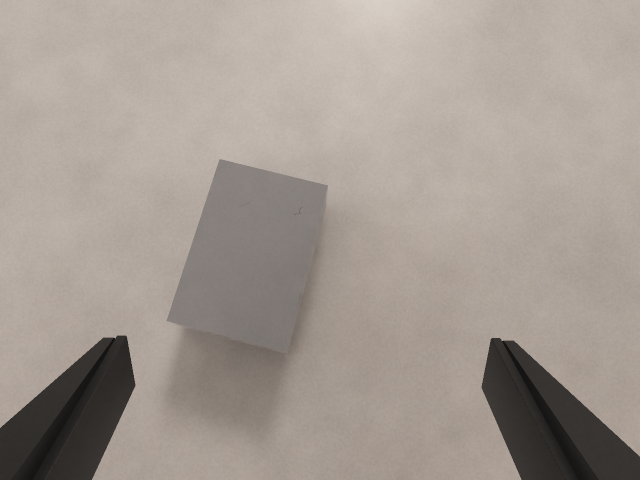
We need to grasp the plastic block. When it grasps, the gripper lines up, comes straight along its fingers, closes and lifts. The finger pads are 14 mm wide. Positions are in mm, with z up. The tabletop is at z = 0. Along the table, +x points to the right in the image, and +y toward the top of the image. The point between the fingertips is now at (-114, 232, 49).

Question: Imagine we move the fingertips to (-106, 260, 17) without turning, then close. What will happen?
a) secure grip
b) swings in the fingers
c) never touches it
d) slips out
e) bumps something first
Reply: e

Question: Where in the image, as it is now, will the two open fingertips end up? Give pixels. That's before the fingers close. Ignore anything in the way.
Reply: (205, 264) and (467, 266)

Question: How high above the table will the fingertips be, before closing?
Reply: 17 mm

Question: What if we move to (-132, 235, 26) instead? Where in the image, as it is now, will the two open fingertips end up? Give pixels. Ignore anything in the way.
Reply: (93, 348) and (387, 350)

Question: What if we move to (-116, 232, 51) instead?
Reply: (117, 359) and (479, 362)
